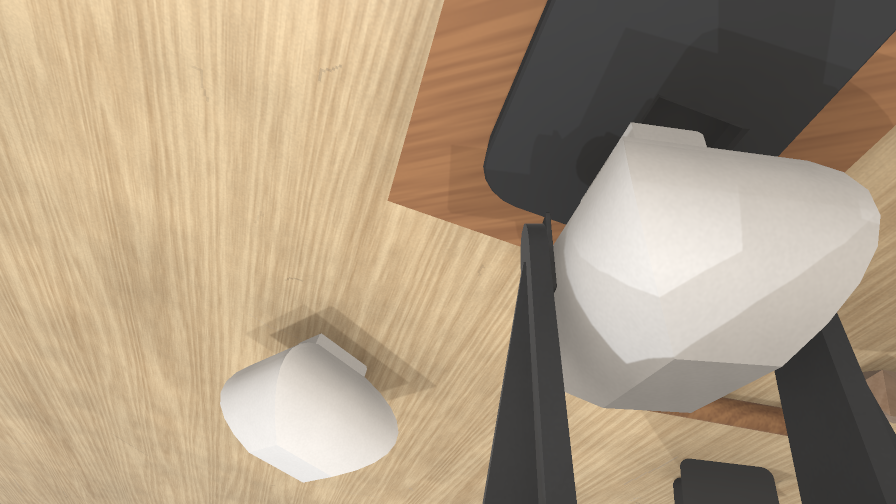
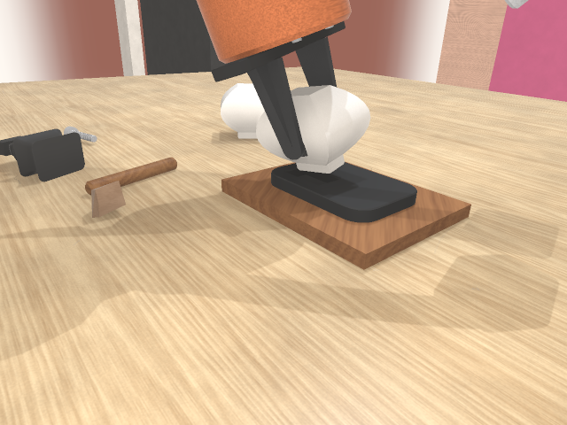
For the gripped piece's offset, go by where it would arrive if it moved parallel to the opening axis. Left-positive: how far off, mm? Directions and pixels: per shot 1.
5 mm
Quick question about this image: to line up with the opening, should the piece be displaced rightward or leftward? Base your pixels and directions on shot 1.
It should be displaced rightward.
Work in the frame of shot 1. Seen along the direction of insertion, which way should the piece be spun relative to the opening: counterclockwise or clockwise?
It should be spun clockwise.
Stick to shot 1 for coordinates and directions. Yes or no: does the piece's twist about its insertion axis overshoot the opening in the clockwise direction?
No
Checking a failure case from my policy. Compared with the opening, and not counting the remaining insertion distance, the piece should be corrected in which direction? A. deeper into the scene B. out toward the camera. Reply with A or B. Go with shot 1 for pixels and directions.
A
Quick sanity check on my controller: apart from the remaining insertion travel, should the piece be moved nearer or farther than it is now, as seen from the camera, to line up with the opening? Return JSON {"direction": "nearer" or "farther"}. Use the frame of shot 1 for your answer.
{"direction": "farther"}
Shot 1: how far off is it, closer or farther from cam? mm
closer, 4 mm
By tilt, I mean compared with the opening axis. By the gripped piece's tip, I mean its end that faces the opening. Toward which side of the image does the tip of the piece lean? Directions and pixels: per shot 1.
Left
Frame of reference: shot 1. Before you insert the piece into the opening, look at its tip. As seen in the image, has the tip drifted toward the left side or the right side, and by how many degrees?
The left side, 6.3 degrees
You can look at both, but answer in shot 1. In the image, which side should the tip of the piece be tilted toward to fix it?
Right
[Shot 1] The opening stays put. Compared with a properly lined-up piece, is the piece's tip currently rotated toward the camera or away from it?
The tip is rotated 15.1° toward the camera.
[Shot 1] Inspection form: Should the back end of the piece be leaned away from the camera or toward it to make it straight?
The back end should be leaned 15.1° toward the camera.
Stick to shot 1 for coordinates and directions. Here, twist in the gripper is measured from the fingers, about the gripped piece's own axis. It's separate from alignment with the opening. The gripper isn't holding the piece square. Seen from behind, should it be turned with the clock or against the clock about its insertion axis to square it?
It should be turned against the clock.
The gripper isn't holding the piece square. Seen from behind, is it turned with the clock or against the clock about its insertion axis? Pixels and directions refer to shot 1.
It's turned with the clock.
